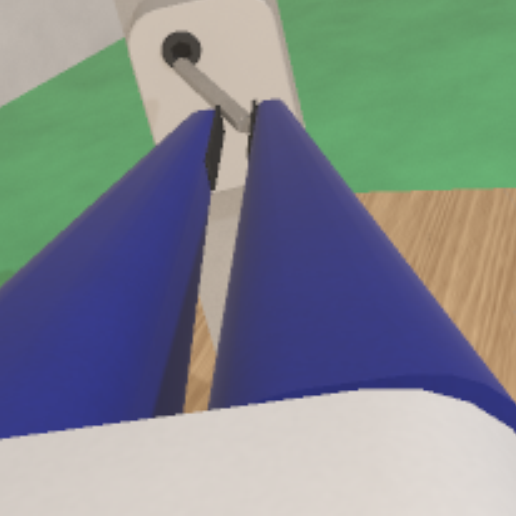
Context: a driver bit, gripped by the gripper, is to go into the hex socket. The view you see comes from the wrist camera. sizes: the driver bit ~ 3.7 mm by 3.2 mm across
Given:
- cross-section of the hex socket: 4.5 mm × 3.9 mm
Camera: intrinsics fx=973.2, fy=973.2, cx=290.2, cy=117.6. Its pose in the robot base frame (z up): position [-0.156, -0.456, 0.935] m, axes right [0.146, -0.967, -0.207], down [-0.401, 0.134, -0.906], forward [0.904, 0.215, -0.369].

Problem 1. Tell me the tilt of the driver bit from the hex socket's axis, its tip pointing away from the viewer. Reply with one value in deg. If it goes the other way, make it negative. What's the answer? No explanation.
0

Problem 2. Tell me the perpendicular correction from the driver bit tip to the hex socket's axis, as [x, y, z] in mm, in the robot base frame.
[0.0, 0.0, -0.2]

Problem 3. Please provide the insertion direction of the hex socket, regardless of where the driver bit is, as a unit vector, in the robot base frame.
[0.97, 0.26, 0.00]

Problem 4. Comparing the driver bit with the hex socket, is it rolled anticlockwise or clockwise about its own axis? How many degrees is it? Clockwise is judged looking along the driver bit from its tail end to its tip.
Can't tell exactly from this view: somewhere between 18° clockwise and 18° anticlockwise. I'd look again from closer, or from another side.

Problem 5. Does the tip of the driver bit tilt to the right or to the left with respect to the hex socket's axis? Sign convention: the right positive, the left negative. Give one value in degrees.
-18

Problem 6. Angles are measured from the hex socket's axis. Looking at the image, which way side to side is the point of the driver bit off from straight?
Left

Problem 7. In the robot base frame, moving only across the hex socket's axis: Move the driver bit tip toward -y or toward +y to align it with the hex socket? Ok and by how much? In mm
0.0 mm
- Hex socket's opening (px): [181, 51]
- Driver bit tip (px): [181, 65]
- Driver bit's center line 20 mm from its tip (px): [214, 96]
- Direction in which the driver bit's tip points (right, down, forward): [-0.41, -0.33, 0.85]
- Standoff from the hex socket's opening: 10.6 mm
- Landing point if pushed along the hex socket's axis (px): [181, 50]
